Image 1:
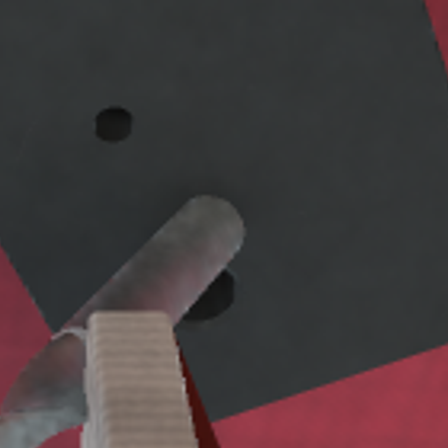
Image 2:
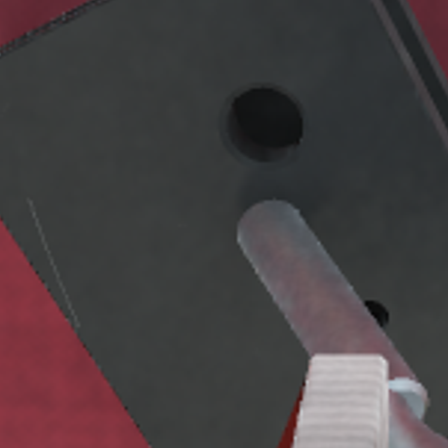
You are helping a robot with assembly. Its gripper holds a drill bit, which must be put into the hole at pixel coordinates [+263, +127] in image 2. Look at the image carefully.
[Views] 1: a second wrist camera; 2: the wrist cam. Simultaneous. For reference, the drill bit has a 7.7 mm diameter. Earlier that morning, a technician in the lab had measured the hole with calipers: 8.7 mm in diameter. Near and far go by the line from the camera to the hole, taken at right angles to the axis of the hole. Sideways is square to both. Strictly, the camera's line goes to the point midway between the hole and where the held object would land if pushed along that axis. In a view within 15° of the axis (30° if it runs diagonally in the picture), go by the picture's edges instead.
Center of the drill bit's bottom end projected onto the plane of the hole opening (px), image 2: (269, 221)
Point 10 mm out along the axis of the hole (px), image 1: (209, 354)

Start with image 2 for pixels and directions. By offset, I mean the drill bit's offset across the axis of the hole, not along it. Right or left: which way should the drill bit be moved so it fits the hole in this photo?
left

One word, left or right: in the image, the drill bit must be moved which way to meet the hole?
left
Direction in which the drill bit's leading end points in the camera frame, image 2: [-0.44, -0.57, 0.70]
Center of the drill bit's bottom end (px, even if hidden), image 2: (266, 226)
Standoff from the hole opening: 1.7 mm
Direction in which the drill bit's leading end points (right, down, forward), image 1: [0.44, -0.40, 0.80]
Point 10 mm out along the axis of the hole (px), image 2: (249, 150)
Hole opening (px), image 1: (198, 296)

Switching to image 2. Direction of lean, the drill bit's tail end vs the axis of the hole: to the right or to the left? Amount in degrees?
29 deg right

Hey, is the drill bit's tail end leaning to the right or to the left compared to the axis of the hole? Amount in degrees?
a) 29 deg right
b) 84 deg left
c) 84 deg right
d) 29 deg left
a

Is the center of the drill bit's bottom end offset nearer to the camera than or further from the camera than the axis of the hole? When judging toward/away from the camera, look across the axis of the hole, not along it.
Further

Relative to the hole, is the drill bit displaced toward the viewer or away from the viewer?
Away from the viewer
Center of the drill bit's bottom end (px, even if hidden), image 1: (212, 226)
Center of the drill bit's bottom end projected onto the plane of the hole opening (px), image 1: (210, 217)
